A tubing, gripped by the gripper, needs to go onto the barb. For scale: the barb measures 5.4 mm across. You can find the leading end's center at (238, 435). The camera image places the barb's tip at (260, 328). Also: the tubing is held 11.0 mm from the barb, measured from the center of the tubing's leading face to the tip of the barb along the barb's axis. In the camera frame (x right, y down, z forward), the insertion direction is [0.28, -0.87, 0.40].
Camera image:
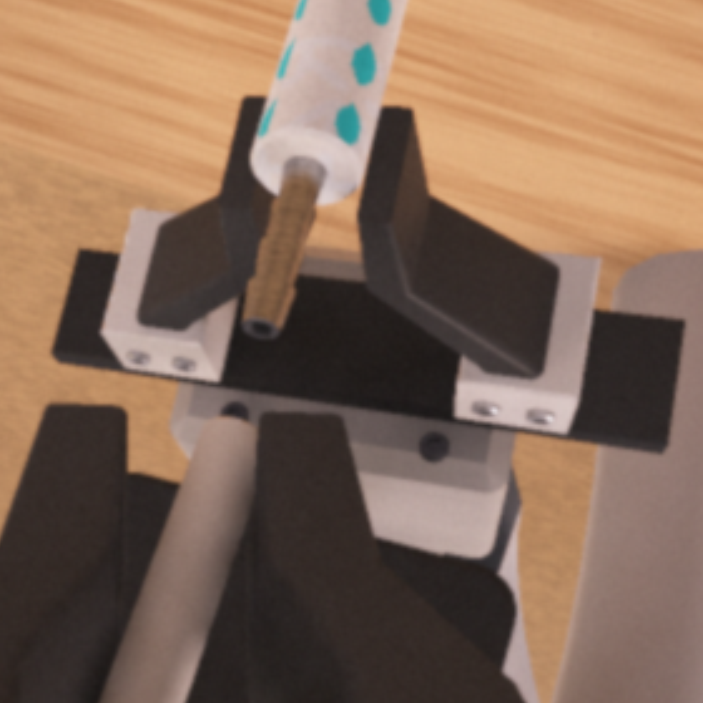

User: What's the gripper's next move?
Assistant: Swing the tubing's back end 4° right, pivoting on its leading end. Shift the tubing 1 mm left and 5 mm to the near side. Then slide it straight on.

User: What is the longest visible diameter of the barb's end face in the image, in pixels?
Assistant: 38 px

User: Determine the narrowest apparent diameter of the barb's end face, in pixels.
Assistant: 20 px

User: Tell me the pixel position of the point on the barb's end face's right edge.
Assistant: (279, 333)

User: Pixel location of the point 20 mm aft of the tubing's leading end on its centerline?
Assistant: (179, 599)

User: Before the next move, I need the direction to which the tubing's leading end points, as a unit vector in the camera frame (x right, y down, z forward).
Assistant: [0.34, -0.86, 0.39]

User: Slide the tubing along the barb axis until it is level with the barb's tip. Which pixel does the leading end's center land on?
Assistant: (261, 351)

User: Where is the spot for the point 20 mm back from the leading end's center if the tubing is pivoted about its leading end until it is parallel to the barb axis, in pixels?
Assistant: (191, 602)

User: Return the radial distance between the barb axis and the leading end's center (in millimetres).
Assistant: 5 mm
